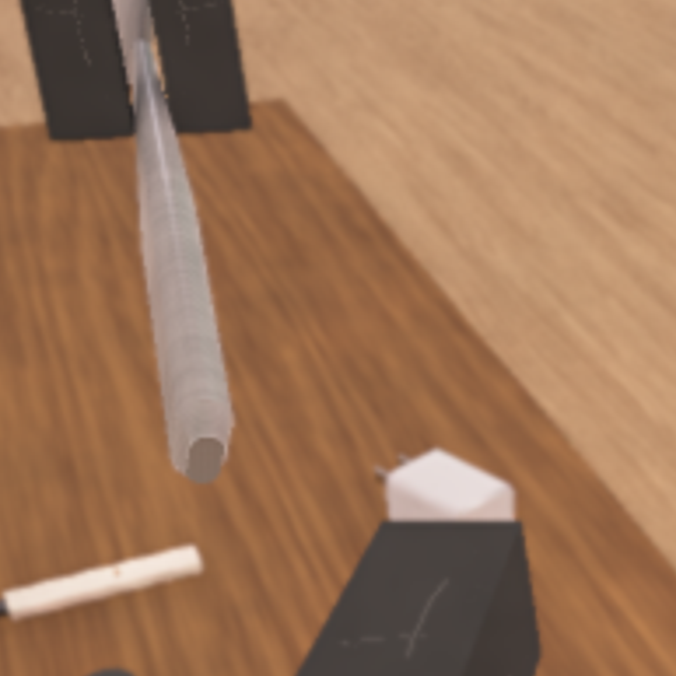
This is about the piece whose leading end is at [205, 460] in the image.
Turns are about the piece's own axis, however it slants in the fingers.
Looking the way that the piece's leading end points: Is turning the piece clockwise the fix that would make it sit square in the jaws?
Yes

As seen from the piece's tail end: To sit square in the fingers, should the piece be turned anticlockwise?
No
